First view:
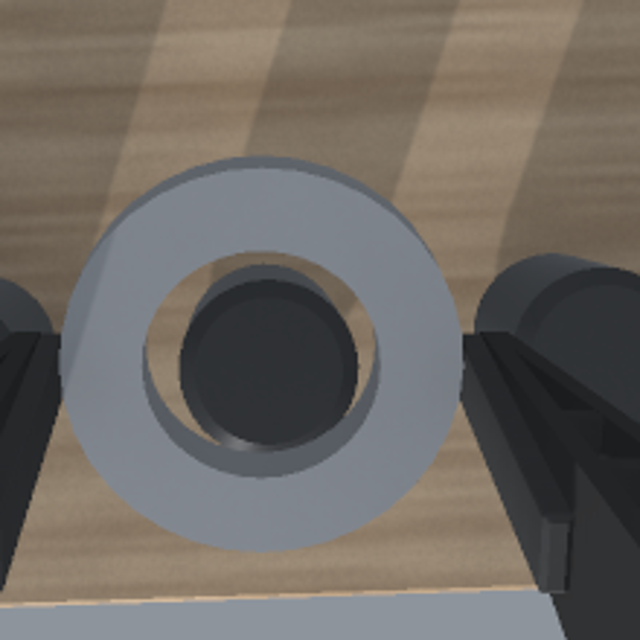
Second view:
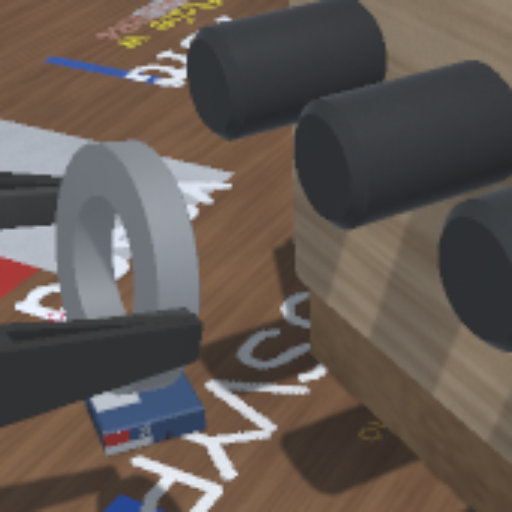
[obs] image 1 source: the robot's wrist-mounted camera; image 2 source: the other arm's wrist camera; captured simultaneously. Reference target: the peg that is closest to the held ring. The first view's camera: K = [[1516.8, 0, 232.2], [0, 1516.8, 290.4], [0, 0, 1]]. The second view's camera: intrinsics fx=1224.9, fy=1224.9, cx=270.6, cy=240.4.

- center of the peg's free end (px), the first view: [268, 371]
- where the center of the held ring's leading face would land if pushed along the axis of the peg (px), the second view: [325, 209]
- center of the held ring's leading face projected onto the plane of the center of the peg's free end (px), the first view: [257, 314]
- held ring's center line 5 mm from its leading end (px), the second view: [112, 268]
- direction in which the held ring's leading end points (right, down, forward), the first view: [0.01, -0.27, 0.96]
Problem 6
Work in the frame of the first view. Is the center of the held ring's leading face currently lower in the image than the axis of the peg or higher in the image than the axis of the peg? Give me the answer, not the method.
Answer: higher
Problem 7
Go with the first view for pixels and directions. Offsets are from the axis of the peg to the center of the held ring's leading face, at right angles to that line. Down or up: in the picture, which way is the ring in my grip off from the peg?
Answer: up
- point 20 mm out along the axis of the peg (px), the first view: [271, 396]
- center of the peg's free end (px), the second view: [321, 168]
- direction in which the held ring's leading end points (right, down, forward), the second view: [0.86, -0.10, 0.51]
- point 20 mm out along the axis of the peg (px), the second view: [210, 200]
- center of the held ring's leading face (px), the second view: [142, 264]
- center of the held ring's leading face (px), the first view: [260, 345]
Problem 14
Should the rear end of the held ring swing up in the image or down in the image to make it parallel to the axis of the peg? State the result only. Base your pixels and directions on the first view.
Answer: up
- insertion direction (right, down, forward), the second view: [0.87, -0.27, 0.41]
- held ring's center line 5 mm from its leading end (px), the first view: [261, 361]
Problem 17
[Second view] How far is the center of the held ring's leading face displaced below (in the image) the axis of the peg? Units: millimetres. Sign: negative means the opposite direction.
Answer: 6.5
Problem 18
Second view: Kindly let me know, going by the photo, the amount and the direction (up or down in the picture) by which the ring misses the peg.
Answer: Down, 6.5 mm
